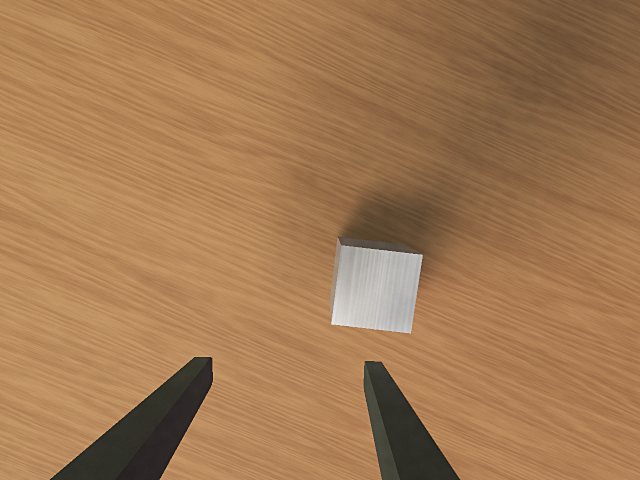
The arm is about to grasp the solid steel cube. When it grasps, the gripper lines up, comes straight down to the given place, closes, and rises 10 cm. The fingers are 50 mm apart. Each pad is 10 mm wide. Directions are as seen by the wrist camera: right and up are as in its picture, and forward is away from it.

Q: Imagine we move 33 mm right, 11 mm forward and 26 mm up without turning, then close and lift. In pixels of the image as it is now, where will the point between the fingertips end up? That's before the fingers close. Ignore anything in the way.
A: (382, 288)

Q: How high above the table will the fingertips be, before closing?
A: 34 mm

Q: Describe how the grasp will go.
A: The fingers miss it, and close on air.

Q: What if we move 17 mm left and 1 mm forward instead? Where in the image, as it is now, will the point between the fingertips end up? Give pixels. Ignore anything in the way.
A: (238, 370)

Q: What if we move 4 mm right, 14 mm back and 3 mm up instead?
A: (298, 380)
